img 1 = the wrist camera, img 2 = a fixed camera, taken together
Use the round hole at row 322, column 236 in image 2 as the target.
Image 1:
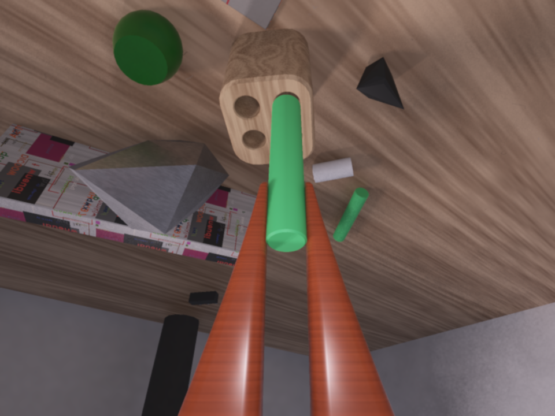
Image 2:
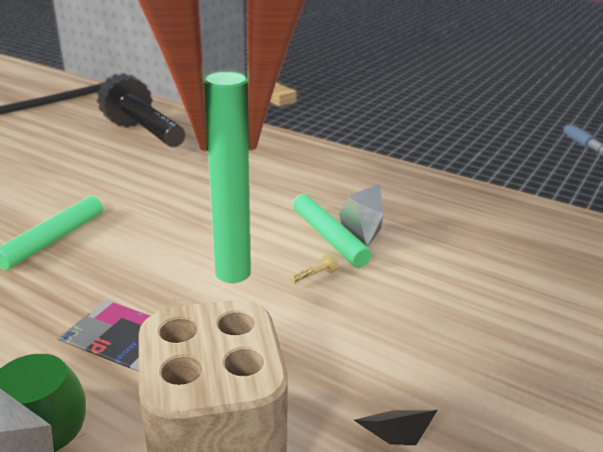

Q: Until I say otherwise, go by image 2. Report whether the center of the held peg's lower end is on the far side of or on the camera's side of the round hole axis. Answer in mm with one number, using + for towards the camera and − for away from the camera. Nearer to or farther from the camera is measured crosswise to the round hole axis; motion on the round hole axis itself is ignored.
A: -8

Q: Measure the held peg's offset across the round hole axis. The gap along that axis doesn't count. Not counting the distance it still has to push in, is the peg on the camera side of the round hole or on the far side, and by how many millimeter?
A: On the far side, 8 mm.

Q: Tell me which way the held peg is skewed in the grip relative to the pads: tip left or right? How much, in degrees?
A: 0 deg

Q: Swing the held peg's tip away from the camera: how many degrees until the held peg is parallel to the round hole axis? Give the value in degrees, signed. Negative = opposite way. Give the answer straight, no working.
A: -1
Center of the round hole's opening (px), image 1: [287, 104]
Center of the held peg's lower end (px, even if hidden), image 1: [286, 106]
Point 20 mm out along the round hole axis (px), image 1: [287, 130]
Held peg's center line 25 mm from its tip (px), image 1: [286, 146]
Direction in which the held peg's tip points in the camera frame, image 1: [0.00, -0.79, 0.61]
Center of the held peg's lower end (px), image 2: [233, 273]
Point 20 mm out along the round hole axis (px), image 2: [234, 273]
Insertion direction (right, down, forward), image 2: [-0.02, 0.86, 0.51]
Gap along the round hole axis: 14 mm
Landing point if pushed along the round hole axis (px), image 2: [234, 307]
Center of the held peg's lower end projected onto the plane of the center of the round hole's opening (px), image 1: [286, 88]
